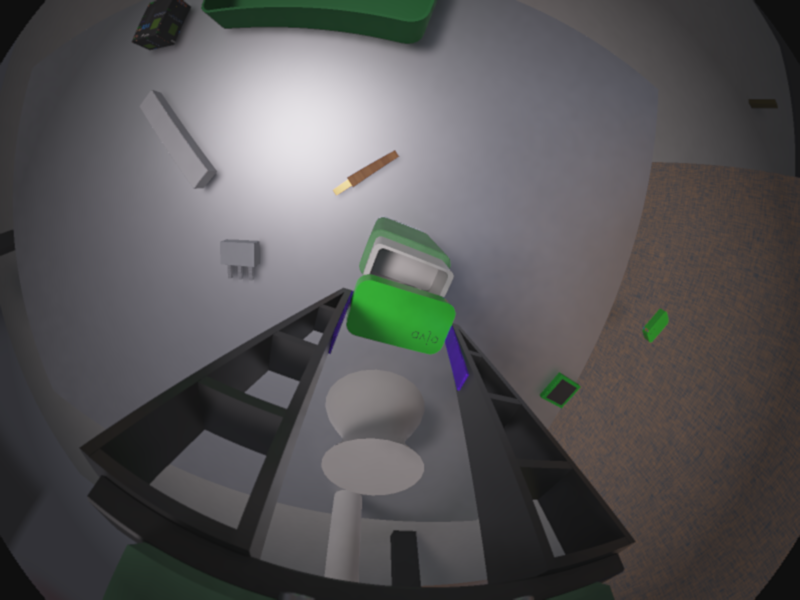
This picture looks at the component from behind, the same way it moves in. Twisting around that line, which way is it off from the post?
Counterclockwise.

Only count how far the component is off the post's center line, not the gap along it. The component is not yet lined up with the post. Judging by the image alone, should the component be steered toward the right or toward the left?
Toward the right

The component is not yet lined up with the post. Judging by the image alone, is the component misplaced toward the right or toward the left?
Toward the left

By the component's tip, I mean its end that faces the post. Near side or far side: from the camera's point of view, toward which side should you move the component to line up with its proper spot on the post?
Near side

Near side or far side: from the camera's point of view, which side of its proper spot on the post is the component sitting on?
Far side

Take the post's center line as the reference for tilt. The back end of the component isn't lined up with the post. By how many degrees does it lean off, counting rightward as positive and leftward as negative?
+5.9°

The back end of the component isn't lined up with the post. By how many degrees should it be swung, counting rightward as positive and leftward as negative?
-5.9°
